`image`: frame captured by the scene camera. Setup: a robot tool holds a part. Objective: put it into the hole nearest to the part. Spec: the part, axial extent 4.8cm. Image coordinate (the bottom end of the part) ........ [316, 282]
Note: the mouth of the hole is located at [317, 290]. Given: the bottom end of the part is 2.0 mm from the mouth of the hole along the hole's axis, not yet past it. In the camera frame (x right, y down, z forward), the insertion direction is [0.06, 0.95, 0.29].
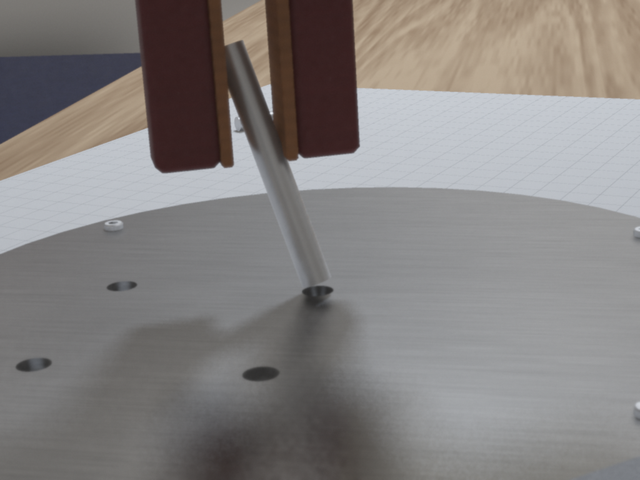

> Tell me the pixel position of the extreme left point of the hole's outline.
[301, 291]

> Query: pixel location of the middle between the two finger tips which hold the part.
[255, 157]

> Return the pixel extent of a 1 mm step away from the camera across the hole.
1.7

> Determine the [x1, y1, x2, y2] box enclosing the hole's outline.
[301, 285, 333, 296]

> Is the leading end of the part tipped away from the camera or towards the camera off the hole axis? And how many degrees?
11° towards

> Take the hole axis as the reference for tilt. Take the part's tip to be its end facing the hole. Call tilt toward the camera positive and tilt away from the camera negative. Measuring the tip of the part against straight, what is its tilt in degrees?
+11°

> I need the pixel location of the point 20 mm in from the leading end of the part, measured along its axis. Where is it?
[280, 184]

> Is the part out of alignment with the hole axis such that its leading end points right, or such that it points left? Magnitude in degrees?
17° right

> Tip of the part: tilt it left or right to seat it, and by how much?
Left by 17°

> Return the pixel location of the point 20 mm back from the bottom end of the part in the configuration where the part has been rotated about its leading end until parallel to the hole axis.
[310, 181]

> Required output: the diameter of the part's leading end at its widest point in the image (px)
30

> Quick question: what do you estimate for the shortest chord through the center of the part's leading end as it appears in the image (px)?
4

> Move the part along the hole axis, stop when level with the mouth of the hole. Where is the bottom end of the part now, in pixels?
[317, 292]

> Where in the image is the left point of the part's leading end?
[302, 287]

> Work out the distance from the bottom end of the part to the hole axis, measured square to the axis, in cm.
0.08
